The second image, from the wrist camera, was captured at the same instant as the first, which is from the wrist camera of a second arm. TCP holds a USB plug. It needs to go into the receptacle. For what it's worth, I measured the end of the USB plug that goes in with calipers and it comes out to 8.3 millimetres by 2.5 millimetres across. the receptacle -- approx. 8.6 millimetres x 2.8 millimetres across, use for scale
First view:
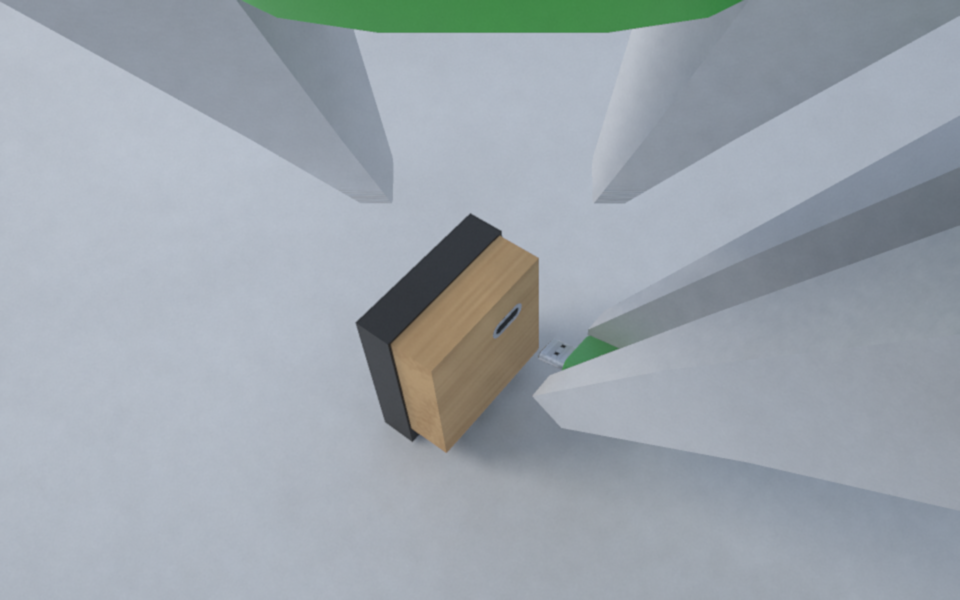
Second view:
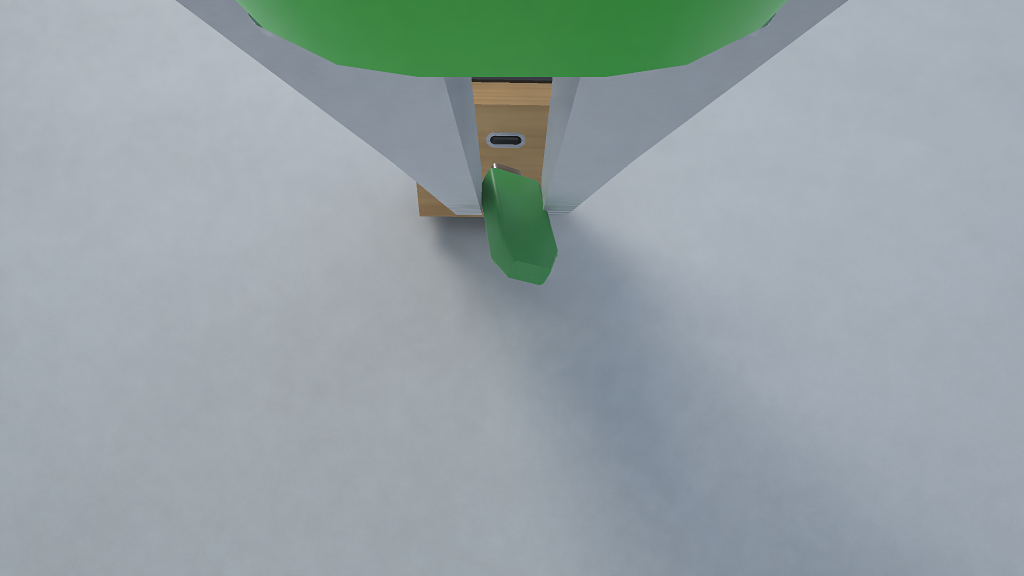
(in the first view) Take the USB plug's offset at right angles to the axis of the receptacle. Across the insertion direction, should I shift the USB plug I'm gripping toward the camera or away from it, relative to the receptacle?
I should shift it toward the camera.
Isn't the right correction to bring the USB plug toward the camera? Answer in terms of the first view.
Yes
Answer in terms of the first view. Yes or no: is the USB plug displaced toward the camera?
No
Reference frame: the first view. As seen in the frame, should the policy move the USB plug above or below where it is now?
Above
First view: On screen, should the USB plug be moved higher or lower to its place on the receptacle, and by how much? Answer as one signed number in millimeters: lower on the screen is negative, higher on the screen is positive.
+0.8 mm
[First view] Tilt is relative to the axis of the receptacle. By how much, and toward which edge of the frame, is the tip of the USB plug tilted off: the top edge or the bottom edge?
7° toward the bottom edge
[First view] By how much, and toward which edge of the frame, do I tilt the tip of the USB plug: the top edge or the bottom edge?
7° toward the top edge
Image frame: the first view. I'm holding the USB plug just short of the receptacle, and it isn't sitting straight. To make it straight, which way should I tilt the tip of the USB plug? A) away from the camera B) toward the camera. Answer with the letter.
A
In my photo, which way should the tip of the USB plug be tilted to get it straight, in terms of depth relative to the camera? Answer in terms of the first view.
Away from the camera
